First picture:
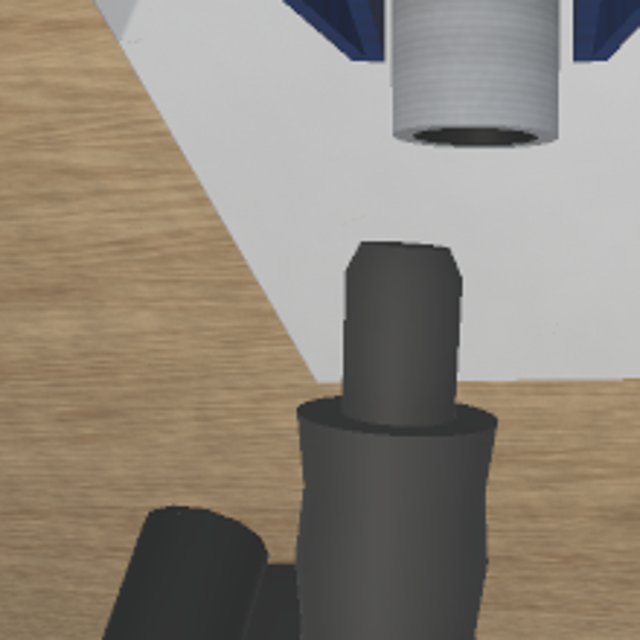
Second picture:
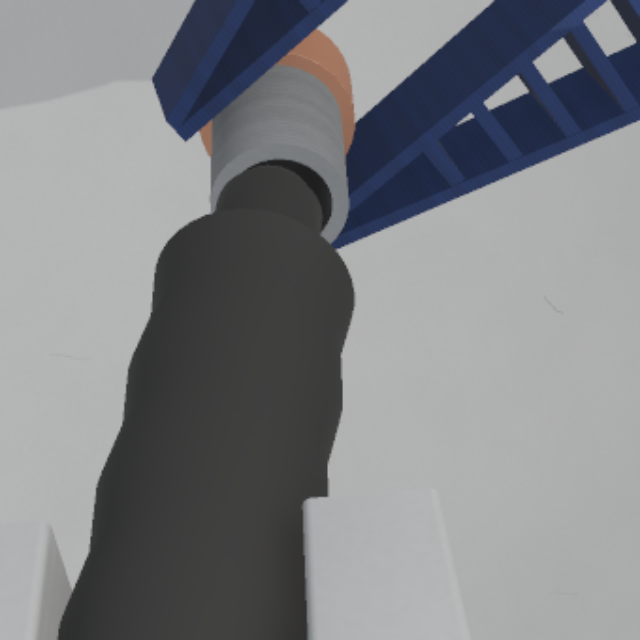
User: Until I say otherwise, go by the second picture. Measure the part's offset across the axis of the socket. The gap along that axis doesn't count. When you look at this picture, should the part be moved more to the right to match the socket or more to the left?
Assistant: right
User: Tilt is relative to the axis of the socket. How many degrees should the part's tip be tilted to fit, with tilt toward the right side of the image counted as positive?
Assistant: -7°
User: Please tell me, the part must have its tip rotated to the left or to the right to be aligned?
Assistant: To the left.
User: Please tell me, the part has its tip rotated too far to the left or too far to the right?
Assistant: Too far to the right.
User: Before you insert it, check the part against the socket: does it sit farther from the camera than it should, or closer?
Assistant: Closer
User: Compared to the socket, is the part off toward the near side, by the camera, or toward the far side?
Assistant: Toward the near side, 7.0 mm.
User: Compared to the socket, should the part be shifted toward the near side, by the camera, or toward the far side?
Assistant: Toward the far side, 7.0 mm.
